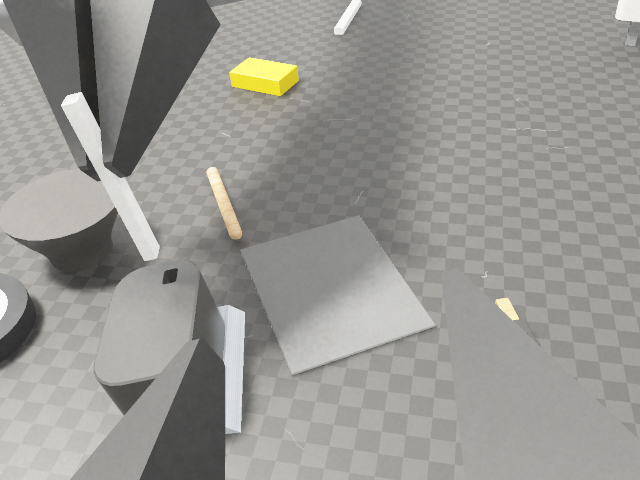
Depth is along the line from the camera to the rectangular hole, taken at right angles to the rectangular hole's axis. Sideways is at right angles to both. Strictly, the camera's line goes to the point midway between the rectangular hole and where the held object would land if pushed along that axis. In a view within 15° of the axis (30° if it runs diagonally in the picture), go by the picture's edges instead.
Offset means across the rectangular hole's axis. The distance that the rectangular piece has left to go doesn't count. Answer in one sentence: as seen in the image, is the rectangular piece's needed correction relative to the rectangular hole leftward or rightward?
Its needed correction is rightward.
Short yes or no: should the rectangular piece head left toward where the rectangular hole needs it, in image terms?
No
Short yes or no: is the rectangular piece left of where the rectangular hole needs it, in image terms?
Yes
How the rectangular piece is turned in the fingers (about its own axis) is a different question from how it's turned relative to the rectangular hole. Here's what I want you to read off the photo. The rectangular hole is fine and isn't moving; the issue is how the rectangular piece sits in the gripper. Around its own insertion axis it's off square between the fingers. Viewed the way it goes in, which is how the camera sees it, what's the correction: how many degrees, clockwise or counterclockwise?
8 degrees clockwise
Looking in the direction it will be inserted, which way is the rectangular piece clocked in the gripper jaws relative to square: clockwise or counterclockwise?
Counterclockwise
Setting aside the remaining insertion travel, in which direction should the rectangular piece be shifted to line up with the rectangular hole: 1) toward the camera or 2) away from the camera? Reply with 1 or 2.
1
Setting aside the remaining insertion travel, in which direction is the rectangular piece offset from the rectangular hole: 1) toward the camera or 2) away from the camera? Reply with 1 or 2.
2
